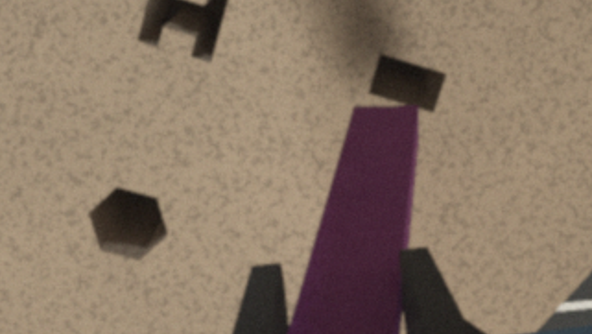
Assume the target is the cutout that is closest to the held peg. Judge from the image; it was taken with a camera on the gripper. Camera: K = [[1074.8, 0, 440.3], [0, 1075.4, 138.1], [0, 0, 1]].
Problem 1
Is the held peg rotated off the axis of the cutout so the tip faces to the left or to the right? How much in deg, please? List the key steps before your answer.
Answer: Tip at (386, 123)
50 mm back along its center line: (359, 267)
If it were straight, that would be at (397, 236)
The difference has a component of 38.6 px to the left
At about 9.12 px/mm, that's 38.6 / 9.12 = 4.2 mm
Its back end leans asin(4.2 / 50) = 5° that way, so its tip points to the right
Answer: Right, 5°
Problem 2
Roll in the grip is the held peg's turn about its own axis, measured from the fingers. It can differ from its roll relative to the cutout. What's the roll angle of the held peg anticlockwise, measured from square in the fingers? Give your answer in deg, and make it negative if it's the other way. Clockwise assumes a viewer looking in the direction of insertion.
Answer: -3
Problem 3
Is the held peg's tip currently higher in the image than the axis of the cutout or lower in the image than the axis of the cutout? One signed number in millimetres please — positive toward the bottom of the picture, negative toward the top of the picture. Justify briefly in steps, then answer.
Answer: Tip at (386, 123), cutout at (407, 83)
Gap along the axis ≈ 6.8 mm
Pushed straight in, it lands at (385, 112)
Its miss has a component of 28.7 px toward the bottom of the picture
Scale that way ≈ 6.1 px/mm
Offset = 28.7 / 6.1 = 4.7 mm
Answer: 4.7
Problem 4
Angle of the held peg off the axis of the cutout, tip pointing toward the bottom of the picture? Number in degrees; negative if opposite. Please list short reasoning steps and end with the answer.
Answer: Tip at (386, 123)
50 mm back along its center line: (359, 267)
If it were straight, that would be at (397, 236)
The difference has a component of 30.2 px toward the bottom of the picture
At about 8.53 px/mm, that's 30.2 / 8.53 = 3.5 mm
Its back end leans asin(3.5 / 50) = 4° that way, so its tip points toward the top of the picture
Answer: -4
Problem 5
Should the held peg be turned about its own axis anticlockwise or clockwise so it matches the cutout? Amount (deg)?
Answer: Clockwise, 19°
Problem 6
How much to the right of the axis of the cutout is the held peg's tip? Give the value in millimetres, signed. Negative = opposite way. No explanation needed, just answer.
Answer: -3.5
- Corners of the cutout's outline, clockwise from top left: (380, 53), (446, 73), (433, 113), (367, 93)
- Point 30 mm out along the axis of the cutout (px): (416, 131)
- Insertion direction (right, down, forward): [-0.07, -0.26, 0.96]
